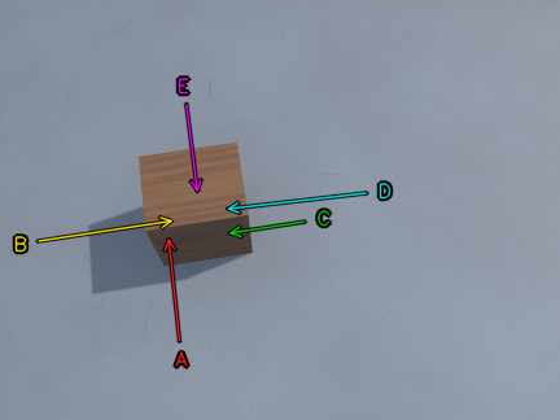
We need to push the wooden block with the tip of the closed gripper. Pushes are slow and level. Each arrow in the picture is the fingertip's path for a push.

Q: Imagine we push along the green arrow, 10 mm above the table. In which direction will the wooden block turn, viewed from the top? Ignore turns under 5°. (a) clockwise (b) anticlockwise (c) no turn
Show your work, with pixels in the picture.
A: The push goes from (304, 221) to (230, 233).
In the picture, it goes mostly left.
The center of mass is at (198, 207). Projected to the push's height, it's at (201, 215).
The push's line passes below the center of mass.
Pushing left, below the center of mass, turns it clockwise.
Answer: a
